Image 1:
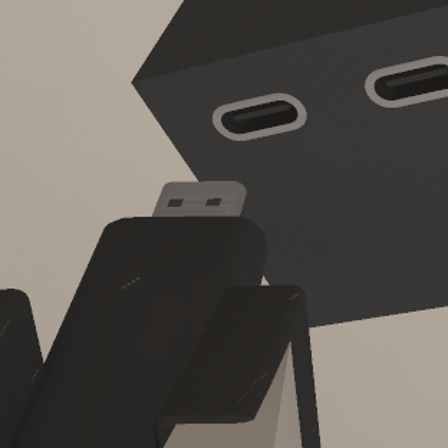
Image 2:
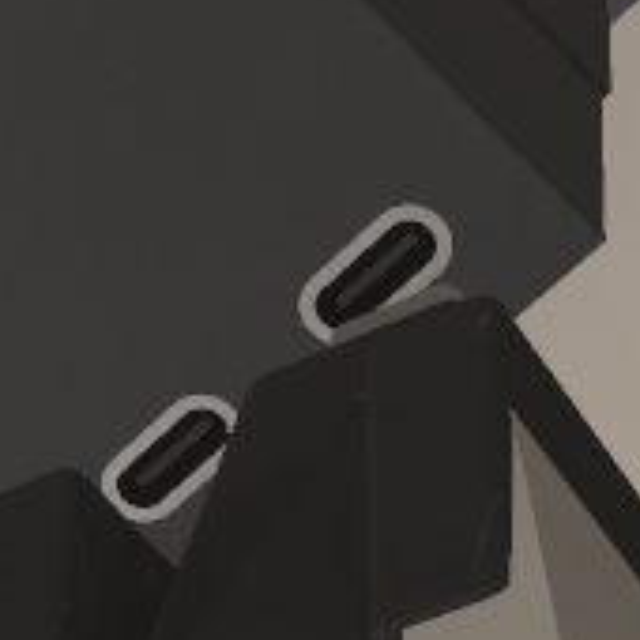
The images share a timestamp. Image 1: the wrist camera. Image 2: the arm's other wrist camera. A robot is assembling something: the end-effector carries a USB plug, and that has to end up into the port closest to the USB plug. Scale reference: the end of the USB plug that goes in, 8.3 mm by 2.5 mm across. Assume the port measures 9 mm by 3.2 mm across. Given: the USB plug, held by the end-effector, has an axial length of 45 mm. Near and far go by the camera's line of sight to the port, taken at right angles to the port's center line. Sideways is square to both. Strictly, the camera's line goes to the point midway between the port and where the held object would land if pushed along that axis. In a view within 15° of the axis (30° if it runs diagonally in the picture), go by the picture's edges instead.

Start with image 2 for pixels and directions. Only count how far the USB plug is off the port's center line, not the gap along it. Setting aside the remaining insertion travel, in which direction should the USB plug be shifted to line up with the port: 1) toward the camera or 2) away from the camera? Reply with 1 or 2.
2

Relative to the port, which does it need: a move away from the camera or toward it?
away

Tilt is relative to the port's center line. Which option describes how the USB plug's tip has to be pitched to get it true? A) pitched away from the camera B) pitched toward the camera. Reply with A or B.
A

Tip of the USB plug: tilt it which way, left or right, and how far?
4° to the left

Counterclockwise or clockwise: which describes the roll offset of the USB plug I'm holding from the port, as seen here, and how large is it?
Clockwise, 17°.

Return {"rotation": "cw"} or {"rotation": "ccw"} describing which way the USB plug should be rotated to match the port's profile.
{"rotation": "ccw"}

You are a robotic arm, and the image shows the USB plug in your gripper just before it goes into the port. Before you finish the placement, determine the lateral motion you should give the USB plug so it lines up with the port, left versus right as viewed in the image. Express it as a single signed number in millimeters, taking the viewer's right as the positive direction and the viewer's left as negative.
-1.7 mm

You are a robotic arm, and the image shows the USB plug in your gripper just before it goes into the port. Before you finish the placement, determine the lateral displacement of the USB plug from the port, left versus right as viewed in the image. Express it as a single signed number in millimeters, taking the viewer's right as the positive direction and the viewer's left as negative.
+1.7 mm
